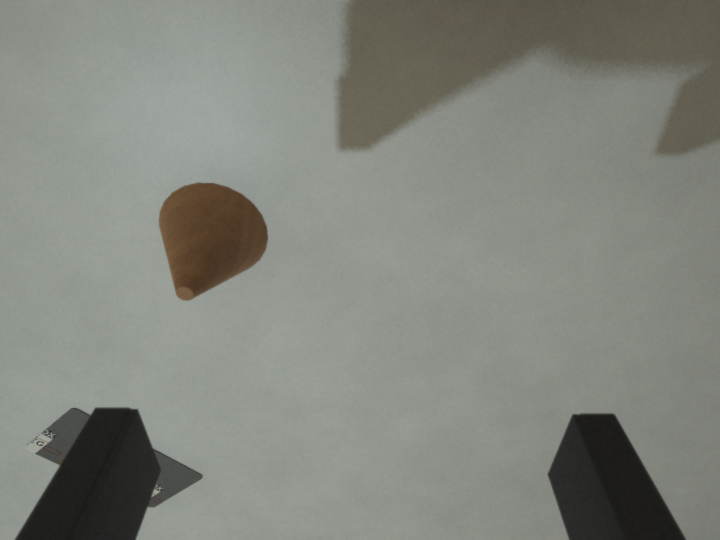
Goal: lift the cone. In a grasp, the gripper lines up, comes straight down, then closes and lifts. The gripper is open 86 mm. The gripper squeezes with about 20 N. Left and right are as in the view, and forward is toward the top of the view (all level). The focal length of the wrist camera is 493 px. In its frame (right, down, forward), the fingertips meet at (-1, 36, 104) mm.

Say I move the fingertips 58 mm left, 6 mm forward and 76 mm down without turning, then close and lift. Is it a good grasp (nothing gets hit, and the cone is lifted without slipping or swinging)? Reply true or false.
false

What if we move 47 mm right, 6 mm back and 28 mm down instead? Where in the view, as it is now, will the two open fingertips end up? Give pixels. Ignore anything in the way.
(370, 361) and (696, 365)

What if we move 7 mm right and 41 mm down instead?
(226, 313) and (536, 317)
